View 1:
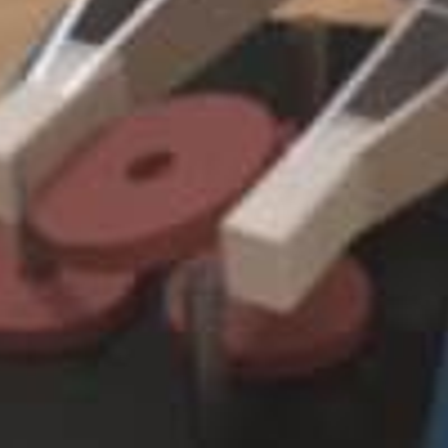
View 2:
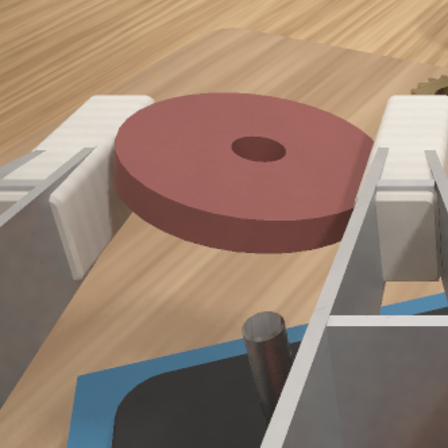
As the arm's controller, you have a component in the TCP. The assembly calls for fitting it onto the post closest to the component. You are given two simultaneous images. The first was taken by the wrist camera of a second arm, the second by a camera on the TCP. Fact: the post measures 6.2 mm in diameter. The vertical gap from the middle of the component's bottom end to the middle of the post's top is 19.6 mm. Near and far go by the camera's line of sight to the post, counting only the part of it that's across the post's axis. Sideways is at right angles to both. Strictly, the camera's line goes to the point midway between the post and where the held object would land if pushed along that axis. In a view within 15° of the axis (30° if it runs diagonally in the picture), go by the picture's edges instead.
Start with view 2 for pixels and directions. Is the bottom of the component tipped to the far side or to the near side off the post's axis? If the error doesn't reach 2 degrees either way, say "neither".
neither
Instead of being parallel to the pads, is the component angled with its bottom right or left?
Left
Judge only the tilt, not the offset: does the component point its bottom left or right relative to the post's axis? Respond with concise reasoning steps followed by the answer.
Bottom at [254, 180]
10 mm back along its center line: [263, 118]
If it were straight, that would be at [241, 121]
The difference has a component of 21.7 px right
At about 7.57 px/mm, that's 21.7 / 7.57 = 2.9 mm
Its back end leans asin(2.9 / 10) = 17° that way, so its bottom points left
Answer: Left
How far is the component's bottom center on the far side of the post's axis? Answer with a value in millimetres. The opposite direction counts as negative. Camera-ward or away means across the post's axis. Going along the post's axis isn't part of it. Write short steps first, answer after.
View 2: bottom at [254, 180], post at [262, 323]
View 1: bottom at [163, 195], post at [201, 276]
Let g be the gap along the axis, d the offset away from view 2's camera, and s the offset to the right in view 2
s ≈ 3.2 mm
In view 2 it looks 20.0 mm out along the axis: 0.73 g + 0.68 d - 0.01 s = 20.0
In view 1 it looks 11.8 mm out along the axis: 0.82 g - 0.56 d + 0.12 s = 11.8
Solving: g = 19.6 mm, d = 8.4 mm
Answer: 8.4
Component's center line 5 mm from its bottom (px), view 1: [151, 167]
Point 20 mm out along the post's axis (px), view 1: [195, 163]
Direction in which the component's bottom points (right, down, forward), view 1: [0.30, 0.84, 0.44]
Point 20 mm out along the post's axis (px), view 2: [237, 216]
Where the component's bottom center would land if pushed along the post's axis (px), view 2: [276, 282]
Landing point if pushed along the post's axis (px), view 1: [170, 308]
